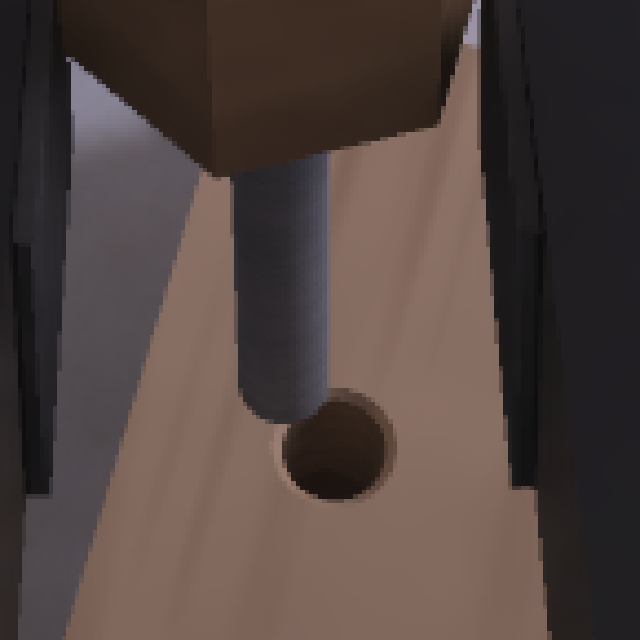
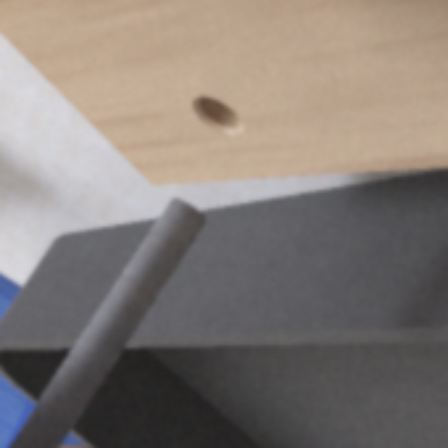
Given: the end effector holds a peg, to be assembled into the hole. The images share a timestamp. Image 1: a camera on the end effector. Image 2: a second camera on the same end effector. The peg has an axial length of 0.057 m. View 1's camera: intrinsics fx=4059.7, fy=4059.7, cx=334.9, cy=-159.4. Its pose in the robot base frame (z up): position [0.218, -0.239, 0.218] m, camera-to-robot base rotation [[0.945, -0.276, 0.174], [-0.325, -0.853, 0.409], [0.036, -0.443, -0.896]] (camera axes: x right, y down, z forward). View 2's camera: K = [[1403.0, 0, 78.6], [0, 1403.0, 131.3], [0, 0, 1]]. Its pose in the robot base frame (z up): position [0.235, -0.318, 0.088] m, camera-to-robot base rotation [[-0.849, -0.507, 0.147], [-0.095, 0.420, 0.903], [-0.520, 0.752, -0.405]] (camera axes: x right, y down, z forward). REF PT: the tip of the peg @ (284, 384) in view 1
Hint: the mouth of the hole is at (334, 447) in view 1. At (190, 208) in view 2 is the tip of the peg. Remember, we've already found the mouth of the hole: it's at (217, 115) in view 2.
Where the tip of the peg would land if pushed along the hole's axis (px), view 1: (278, 453)
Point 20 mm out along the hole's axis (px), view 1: (349, 316)
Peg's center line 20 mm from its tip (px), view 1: (278, 161)

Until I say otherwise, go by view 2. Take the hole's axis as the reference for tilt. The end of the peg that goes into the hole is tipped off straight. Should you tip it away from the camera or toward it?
away
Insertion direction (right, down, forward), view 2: [0.52, -0.75, 0.40]
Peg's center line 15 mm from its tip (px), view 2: (113, 325)
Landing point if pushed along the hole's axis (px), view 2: (238, 131)

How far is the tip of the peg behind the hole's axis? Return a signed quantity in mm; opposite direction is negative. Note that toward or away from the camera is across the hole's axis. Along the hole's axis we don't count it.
0

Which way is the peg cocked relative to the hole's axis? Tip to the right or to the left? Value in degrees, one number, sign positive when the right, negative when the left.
1
